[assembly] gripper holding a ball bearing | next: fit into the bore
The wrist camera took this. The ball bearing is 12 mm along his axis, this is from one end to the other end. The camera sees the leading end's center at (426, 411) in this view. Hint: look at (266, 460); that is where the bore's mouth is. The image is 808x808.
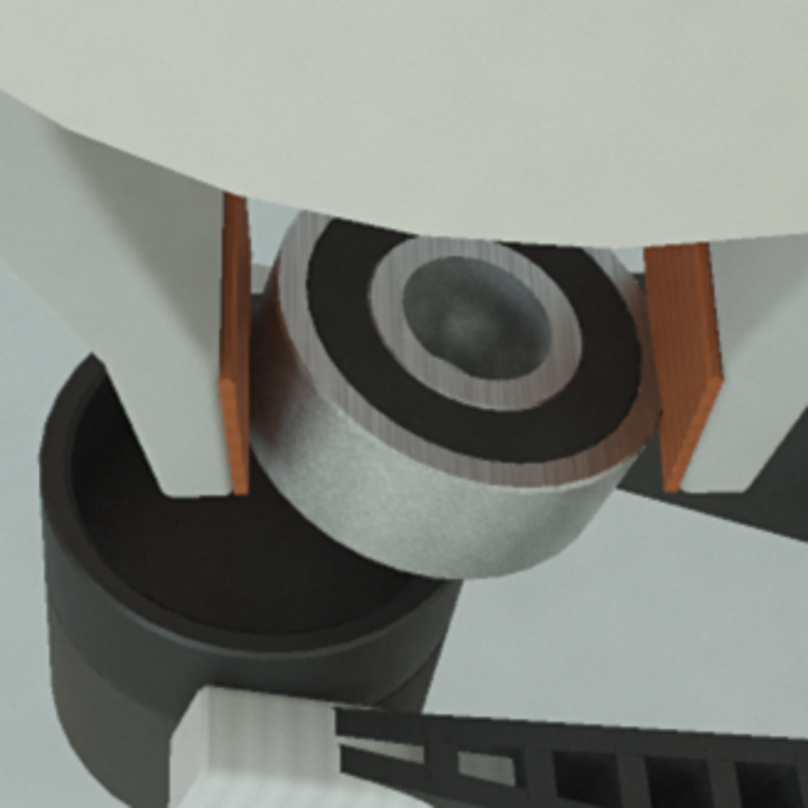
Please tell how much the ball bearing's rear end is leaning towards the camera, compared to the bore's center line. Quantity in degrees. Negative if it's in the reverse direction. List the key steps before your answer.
Leading end at (426, 411)
10 mm back along its center line: (468, 334)
If it were straight, that would be at (446, 333)
The difference has a component of 3.9 px farther from the camera
At about 9.91 px/mm, that's 3.9 / 9.91 = 0.4 mm
Its rear end leans asin(0.4 / 10) = 2° that way, so its leading end points closer to the camera
Final answer: -2

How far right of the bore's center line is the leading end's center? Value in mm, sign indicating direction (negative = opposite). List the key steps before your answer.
Leading end at (426, 411), bore at (266, 460)
Gap along the axis ≈ 8.5 mm
Pushed straight in, it lands at (411, 471)
Its miss has a component of 145.5 px right
Scale that way ≈ 11.76 px/mm
Offset = 145.5 / 11.76 = 12.4 mm
Final answer: +12.4

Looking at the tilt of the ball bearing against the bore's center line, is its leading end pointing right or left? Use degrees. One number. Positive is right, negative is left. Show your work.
Leading end at (426, 411)
10 mm back along its center line: (468, 334)
If it were straight, that would be at (446, 333)
The difference has a component of 22.5 px right
At about 13.01 px/mm, that's 22.5 / 13.01 = 1.7 mm
Its rear end leans asin(1.7 / 10) = 10° that way, so its leading end points left
Final answer: -10
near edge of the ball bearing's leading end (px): (404, 570)
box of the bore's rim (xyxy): [71, 313, 456, 627]
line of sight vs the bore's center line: 36°
